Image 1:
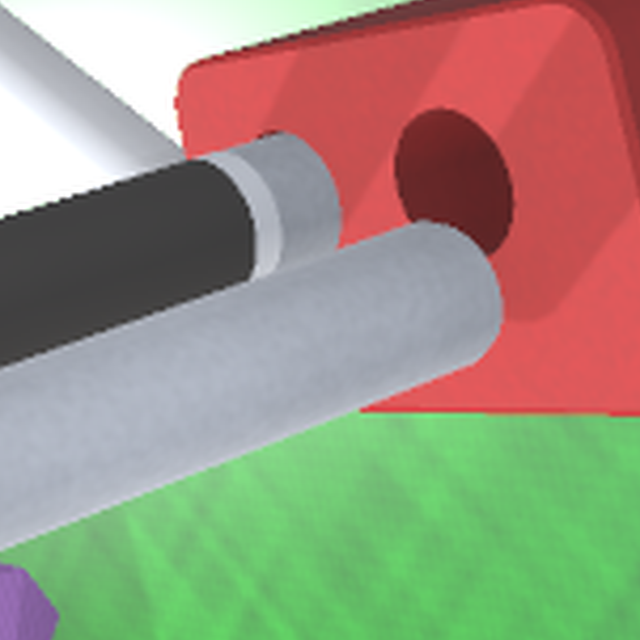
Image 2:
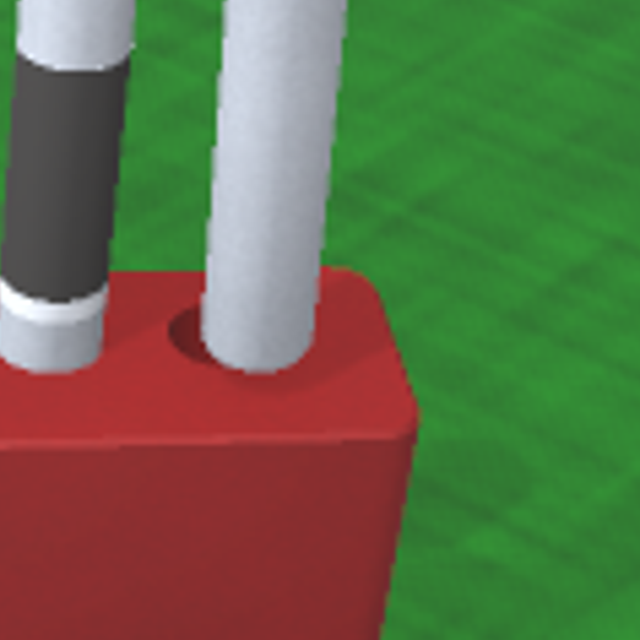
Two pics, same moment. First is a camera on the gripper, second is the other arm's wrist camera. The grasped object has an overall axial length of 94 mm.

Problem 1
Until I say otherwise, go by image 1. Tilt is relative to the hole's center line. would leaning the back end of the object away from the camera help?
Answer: no

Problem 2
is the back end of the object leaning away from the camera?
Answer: yes

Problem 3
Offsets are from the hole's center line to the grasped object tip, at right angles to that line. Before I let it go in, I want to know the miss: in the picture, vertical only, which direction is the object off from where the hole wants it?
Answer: Down
